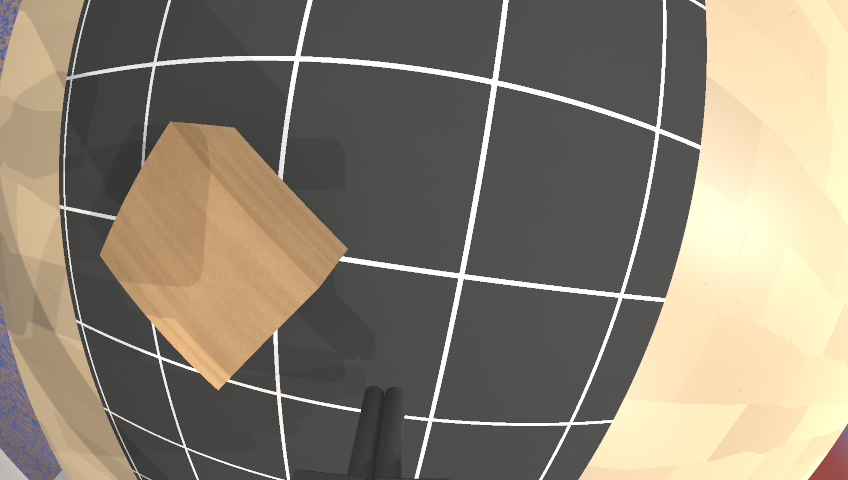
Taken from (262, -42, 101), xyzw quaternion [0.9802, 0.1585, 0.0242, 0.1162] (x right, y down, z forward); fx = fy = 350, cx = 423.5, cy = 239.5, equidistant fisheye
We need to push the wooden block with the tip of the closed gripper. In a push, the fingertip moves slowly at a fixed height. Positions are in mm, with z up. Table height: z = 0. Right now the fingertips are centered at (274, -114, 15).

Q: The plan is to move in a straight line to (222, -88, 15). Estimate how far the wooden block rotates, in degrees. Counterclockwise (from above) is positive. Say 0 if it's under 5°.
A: 0
